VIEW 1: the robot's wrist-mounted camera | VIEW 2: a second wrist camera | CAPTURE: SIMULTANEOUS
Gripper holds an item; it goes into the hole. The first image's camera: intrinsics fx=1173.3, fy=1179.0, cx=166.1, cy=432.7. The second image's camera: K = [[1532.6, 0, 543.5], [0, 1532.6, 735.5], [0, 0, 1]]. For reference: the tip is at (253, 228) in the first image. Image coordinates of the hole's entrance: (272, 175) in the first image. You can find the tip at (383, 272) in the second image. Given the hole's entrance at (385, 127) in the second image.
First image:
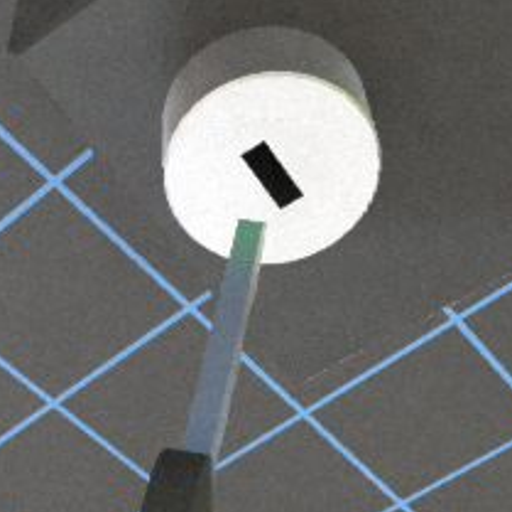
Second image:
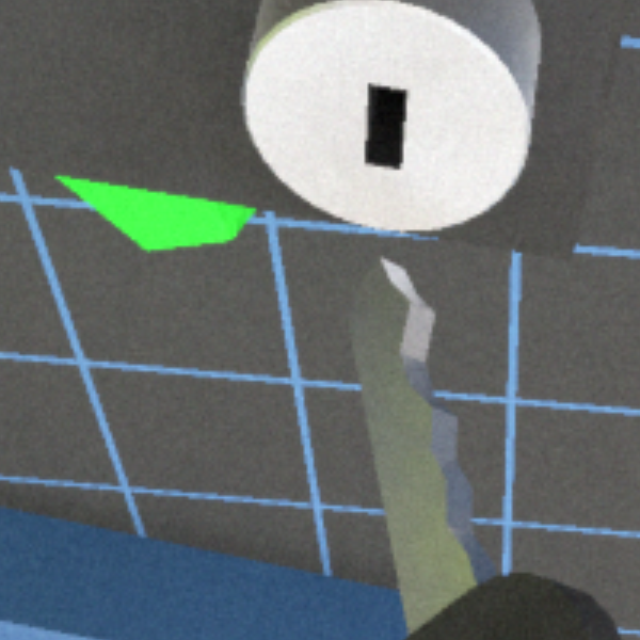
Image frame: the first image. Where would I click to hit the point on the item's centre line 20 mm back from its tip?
(219, 377)

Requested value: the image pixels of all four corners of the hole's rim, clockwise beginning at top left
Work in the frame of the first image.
(239, 155), (264, 139), (304, 195), (280, 210)

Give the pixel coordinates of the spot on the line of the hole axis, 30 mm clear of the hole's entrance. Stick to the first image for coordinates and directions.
(299, 345)

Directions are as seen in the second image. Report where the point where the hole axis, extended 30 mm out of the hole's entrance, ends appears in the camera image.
(335, 411)

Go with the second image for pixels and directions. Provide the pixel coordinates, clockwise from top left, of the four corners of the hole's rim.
(368, 82), (408, 89), (401, 170), (364, 163)

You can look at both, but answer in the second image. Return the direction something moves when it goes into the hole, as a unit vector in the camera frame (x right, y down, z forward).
[0.08, -0.89, 0.44]

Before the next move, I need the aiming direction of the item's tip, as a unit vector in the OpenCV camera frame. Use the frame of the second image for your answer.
[-0.20, -0.89, 0.41]

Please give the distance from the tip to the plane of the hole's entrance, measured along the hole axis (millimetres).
13.0 mm

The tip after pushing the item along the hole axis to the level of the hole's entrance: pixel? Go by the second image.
(402, 158)

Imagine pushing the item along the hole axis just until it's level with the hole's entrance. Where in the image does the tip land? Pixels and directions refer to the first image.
(245, 163)

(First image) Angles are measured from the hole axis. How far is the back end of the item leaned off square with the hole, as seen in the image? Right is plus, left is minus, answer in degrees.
-14°

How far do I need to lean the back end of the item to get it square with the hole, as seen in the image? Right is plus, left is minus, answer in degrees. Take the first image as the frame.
14°

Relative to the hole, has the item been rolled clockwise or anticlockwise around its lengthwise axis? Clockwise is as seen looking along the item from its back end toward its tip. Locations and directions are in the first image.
clockwise

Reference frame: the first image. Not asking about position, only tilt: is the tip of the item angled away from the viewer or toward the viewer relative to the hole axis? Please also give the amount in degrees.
toward, 8°

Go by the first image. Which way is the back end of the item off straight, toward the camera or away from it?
Away from the camera, by 8°.

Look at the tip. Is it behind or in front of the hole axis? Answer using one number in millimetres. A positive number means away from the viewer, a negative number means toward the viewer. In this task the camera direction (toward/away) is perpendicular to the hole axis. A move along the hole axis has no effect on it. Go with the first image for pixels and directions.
-2.1

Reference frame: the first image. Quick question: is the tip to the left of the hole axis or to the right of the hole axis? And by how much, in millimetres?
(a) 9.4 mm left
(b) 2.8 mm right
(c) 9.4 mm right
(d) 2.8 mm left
d

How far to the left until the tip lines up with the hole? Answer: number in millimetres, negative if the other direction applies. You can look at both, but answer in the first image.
-2.8

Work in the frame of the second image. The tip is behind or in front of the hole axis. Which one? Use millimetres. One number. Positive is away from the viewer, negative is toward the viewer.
2.9

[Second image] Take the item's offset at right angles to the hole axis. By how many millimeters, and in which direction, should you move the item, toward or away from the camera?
2.9 mm toward the camera
